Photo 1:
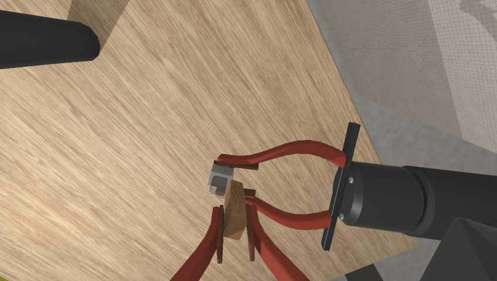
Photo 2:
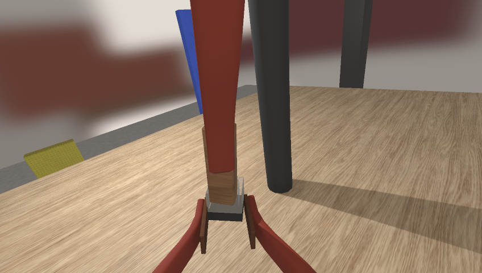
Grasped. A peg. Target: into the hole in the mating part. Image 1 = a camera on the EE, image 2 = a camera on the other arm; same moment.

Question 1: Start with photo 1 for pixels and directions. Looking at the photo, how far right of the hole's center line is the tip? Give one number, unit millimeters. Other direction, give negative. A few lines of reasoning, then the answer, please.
Tip at [234, 189], hole at [218, 185]
Gap along the axis ≈ 1.0 mm
Pushed straight in, it lands at [234, 188]
Its miss has a component of 15.3 px right
Scale that way ≈ 1.21 px/mm
Offset = 15.3 / 1.21 = 12.6 mm
=> 12.6
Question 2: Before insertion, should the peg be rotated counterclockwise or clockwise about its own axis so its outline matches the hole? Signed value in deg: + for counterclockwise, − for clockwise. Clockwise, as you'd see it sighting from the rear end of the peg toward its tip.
6
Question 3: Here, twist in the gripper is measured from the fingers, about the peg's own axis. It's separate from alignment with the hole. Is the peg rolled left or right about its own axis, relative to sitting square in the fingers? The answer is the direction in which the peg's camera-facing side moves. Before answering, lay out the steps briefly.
Across its tip, its midline runs from [227, 187] to [240, 191]
Square in the fingers, that would run from [227, 189] to [240, 188]
So it's rolled about 23° right
=> Right
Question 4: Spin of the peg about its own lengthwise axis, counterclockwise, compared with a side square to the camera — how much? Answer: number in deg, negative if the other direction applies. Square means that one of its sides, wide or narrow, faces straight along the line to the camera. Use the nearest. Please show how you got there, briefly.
Across its tip, its midline runs from [227, 187] to [240, 191]
Square to the camera, that would run from [227, 189] to [240, 188]
So it's rolled about 23° clockwise
=> -23
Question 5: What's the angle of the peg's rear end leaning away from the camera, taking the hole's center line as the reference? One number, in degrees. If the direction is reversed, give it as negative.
-1
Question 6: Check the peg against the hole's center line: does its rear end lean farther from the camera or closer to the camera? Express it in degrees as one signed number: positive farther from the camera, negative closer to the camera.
-1
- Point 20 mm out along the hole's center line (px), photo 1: [216, 199]
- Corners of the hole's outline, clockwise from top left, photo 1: [213, 174], [229, 178], [224, 196], [208, 193]
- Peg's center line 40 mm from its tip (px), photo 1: [234, 221]
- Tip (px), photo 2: [223, 196]
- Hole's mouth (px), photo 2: [225, 184]
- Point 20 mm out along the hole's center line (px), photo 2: [223, 159]
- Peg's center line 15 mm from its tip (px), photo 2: [222, 177]
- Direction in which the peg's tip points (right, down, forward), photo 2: [0.00, 0.89, 0.47]
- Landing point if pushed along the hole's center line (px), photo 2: [223, 198]
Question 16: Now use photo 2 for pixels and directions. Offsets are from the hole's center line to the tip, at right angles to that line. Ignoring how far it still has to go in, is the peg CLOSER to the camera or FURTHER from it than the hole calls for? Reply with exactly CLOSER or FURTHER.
CLOSER
